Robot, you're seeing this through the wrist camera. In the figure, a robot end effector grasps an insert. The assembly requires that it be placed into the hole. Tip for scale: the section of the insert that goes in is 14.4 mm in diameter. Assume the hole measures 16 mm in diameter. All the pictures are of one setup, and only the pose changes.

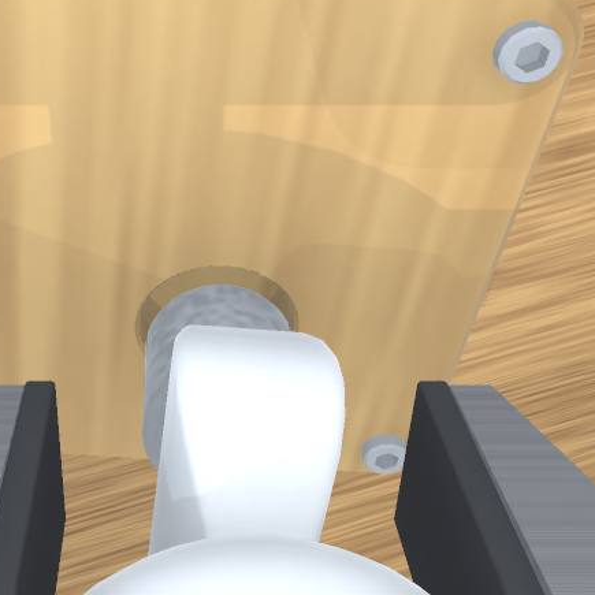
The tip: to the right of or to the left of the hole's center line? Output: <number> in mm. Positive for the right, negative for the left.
0.1
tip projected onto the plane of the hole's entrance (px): (217, 325)
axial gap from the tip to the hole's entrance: 2.1 mm

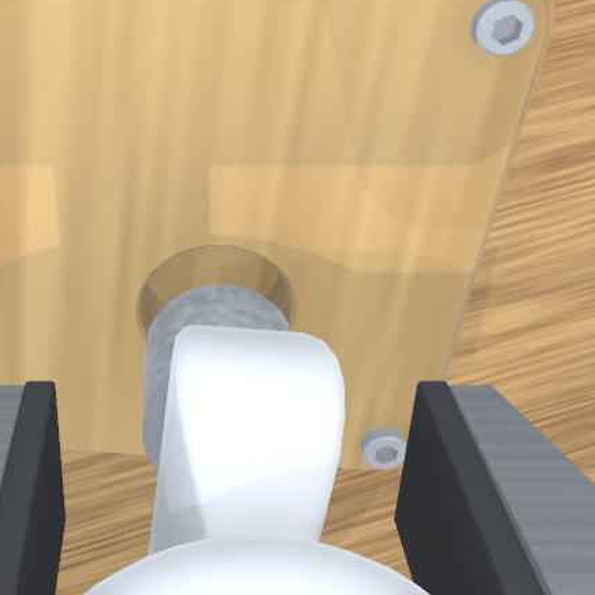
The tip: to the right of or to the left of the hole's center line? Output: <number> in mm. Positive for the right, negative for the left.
0.0
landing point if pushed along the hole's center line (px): (216, 311)
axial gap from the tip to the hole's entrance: 4.4 mm

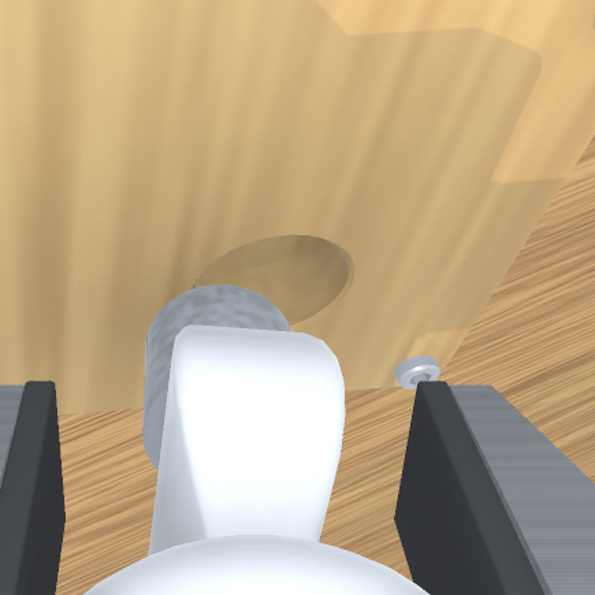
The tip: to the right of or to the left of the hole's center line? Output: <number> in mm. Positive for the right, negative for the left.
-6.4
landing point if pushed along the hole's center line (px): (214, 320)
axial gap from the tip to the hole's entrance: 2.4 mm

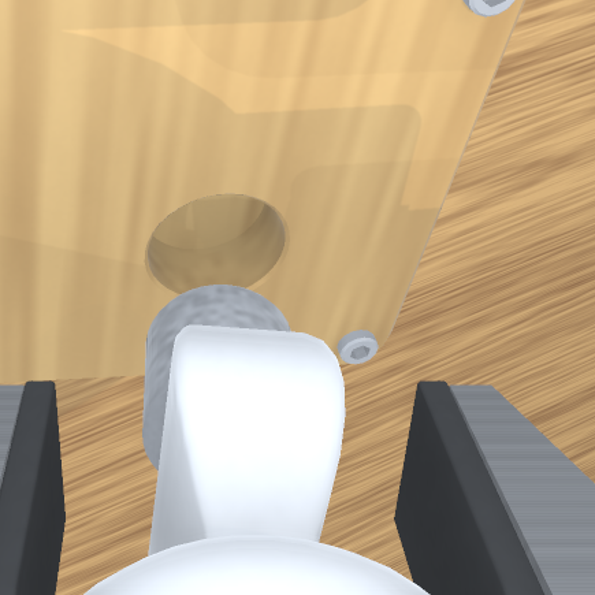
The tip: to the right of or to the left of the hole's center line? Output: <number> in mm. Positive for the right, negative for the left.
-2.5
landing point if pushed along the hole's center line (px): (196, 254)
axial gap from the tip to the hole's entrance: 12.2 mm

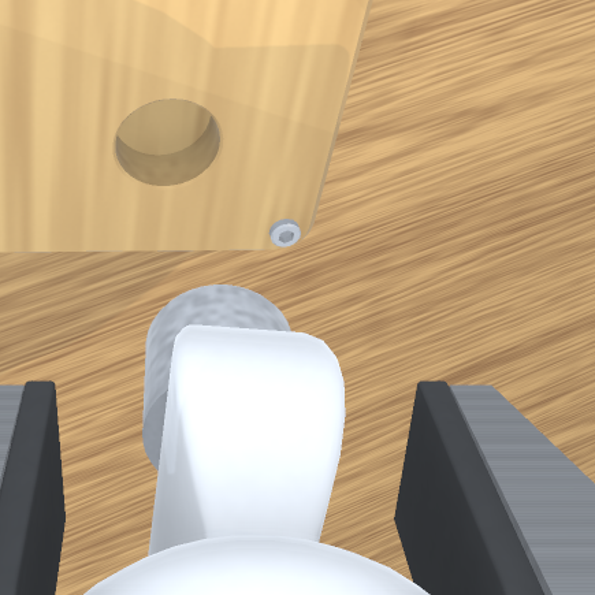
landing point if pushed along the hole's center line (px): (168, 113)
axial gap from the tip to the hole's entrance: 41.7 mm

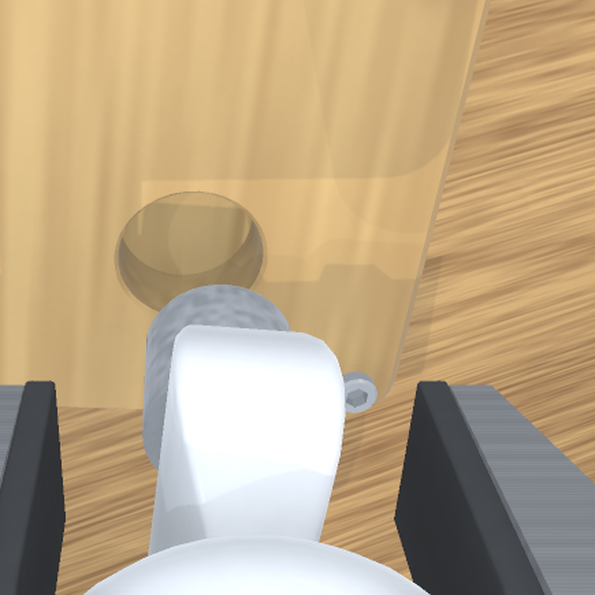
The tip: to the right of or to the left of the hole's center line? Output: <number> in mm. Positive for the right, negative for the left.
1.5
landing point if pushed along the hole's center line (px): (209, 285)
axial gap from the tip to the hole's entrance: 9.2 mm

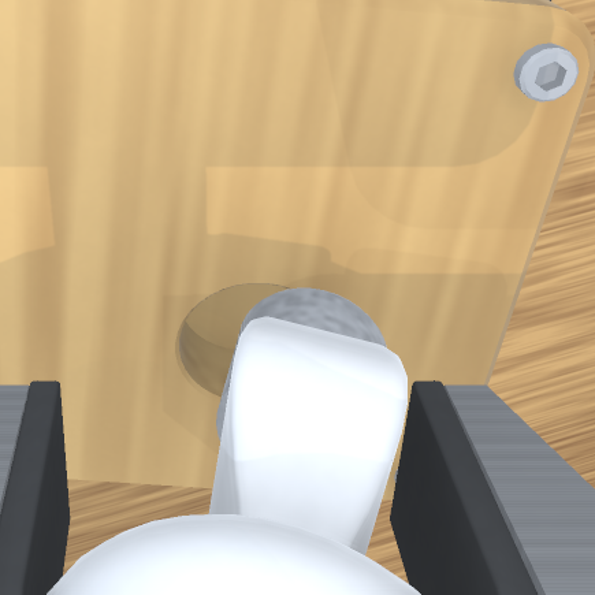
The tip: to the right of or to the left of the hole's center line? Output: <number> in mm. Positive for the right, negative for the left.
5.8
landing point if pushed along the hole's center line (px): (305, 319)
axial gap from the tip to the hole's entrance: 4.0 mm

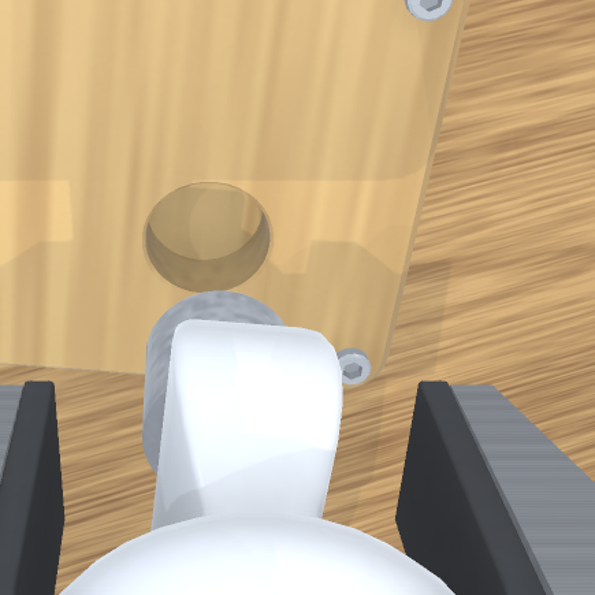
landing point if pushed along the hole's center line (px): (207, 239)
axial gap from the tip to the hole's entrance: 21.6 mm
